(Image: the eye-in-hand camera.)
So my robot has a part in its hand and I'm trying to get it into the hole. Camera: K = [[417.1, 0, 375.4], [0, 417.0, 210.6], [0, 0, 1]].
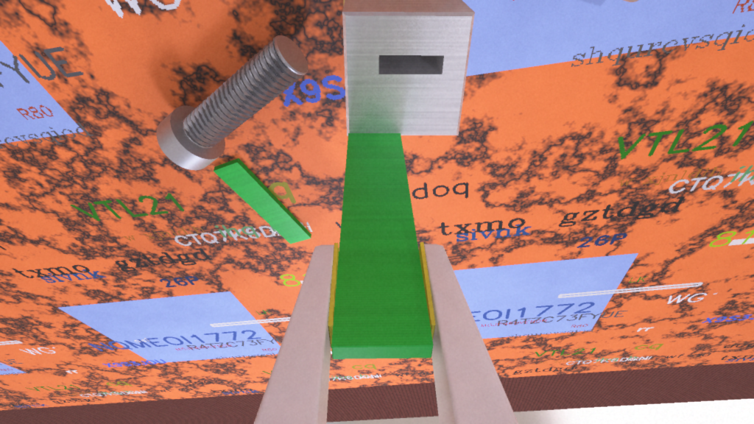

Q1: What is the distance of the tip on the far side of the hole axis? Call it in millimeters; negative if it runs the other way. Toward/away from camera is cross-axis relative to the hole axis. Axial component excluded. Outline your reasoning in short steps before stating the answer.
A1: Tip at (374, 138), hole at (411, 65)
Gap along the axis ≈ 0.1 mm
Pushed straight in, it lands at (374, 137)
Its miss has a component of 66.4 px away from the camera
Scale that way ≈ 2.88 px/mm
Offset = 66.4 / 2.88 = 23.1 mm
Answer: 23.1

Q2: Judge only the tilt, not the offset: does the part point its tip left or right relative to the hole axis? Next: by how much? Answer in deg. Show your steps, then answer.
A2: Tip at (374, 138)
50 mm back along its center line: (377, 226)
If it were straight, that would be at (377, 226)
The difference has a component of 0.0 px left
At about 3.96 px/mm, that's 0.0 / 3.96 = 0.0 mm
Its rear end leans asin(0.0 / 50) = 0° that way
Answer: 0°
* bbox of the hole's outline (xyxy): [378, 55, 444, 74]
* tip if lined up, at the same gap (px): (411, 65)
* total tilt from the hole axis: 0°
